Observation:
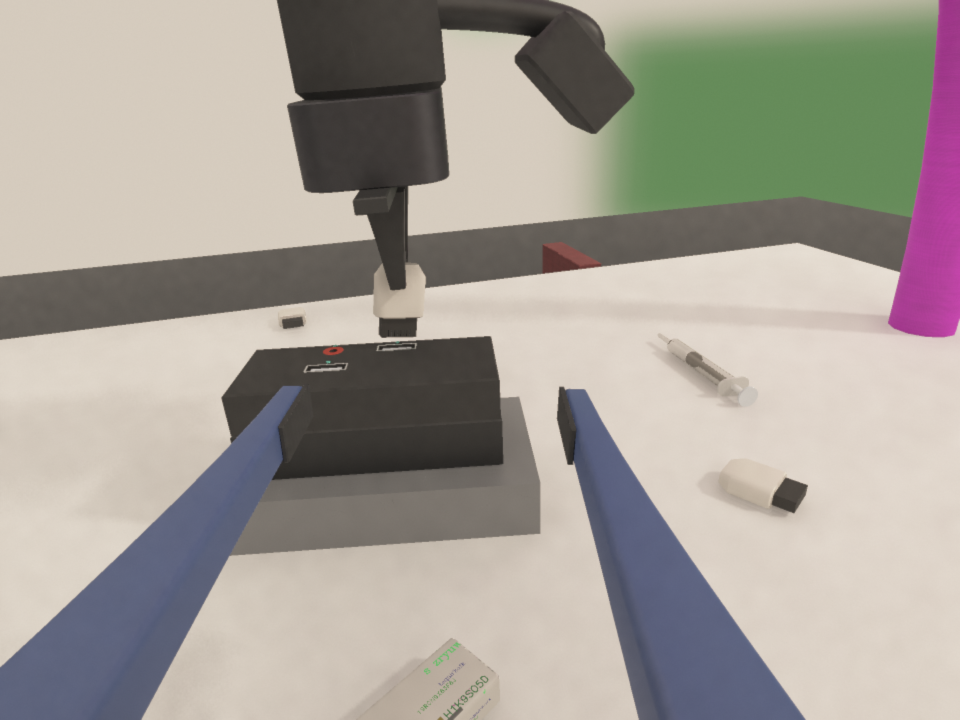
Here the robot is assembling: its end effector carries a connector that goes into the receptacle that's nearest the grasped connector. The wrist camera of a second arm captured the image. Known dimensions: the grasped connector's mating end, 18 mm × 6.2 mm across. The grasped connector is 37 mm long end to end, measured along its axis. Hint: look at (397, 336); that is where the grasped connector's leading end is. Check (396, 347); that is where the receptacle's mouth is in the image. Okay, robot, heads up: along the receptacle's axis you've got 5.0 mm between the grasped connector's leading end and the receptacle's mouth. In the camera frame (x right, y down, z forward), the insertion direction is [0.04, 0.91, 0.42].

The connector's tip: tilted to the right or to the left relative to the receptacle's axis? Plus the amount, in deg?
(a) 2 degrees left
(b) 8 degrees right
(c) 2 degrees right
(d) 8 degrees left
d
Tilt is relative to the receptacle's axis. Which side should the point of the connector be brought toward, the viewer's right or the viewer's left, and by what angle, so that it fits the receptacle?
The viewer's right, 8°
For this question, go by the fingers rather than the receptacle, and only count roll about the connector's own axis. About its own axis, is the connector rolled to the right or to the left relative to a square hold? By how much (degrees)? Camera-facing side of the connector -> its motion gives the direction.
18 degrees right
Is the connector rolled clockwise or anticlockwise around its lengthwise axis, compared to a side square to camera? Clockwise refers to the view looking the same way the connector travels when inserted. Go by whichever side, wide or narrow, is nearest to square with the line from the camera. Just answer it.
Anticlockwise
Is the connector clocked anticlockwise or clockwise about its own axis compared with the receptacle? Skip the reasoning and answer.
Anticlockwise
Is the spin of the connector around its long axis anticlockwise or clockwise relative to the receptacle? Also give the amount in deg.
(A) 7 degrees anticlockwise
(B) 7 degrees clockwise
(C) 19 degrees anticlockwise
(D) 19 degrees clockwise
C
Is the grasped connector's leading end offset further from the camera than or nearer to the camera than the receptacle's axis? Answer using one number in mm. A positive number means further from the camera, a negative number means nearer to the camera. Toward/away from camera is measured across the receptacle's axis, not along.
2
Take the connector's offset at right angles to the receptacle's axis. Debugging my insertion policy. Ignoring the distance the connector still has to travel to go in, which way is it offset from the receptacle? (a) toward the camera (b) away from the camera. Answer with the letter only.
b
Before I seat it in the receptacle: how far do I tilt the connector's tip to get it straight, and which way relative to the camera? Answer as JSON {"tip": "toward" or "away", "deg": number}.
{"tip": "away", "deg": 7}
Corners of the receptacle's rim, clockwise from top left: (379, 345), (415, 343), (414, 348), (377, 350)
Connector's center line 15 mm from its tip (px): (398, 306)
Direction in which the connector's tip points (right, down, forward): [-0.08, 0.96, 0.28]
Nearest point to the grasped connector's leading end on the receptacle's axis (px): (395, 338)
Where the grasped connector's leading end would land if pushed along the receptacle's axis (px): (398, 345)
